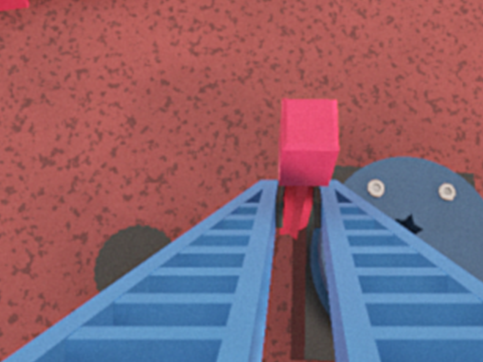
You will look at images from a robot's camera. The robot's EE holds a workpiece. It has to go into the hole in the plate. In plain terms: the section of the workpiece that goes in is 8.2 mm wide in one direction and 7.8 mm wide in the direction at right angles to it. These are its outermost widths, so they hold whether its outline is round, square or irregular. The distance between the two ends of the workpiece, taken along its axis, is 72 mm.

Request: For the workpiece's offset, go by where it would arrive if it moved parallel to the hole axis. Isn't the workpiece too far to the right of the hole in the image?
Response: No
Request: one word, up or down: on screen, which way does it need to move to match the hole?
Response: up
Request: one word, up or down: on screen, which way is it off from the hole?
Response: down
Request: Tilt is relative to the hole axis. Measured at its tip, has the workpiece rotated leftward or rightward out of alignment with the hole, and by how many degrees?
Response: Rightward, 5°
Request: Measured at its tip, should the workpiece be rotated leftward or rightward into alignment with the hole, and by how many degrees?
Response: Leftward, 5°
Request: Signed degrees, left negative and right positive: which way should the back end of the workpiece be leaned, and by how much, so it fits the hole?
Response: +5°
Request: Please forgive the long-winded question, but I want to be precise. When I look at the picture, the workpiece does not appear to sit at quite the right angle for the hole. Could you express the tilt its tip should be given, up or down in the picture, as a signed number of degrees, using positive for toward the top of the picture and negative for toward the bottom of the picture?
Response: +5°
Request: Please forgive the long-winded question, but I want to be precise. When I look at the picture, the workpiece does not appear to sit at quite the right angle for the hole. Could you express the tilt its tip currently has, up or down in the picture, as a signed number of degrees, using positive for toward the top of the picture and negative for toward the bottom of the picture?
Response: -5°
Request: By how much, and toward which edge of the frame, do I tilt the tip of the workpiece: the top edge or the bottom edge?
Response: 5° toward the top edge
